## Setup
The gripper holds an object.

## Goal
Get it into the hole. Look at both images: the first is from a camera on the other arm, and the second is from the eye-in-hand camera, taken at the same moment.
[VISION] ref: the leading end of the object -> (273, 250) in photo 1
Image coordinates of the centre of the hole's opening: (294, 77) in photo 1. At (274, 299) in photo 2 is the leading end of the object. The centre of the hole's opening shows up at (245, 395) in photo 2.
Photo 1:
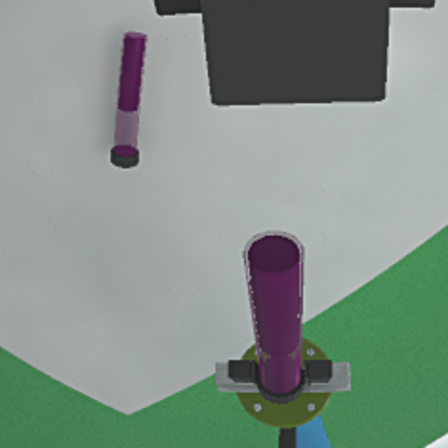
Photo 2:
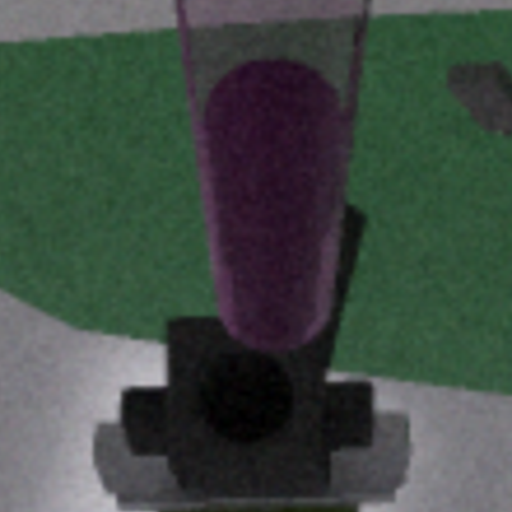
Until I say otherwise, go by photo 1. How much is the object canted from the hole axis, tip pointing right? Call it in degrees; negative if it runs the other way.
1
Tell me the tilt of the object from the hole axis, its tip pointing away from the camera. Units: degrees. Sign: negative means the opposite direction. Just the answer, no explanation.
-6
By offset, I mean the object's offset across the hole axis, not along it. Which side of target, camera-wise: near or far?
Far.
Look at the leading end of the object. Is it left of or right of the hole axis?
Left
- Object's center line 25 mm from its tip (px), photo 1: (275, 291)
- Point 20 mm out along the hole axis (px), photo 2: (240, 379)
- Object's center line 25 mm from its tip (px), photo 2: (274, 244)
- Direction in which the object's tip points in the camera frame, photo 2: [0.01, 0.45, 0.89]
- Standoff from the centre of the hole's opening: 65.8 mm
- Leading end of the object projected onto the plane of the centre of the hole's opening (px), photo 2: (281, 370)
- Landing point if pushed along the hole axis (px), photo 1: (260, 70)
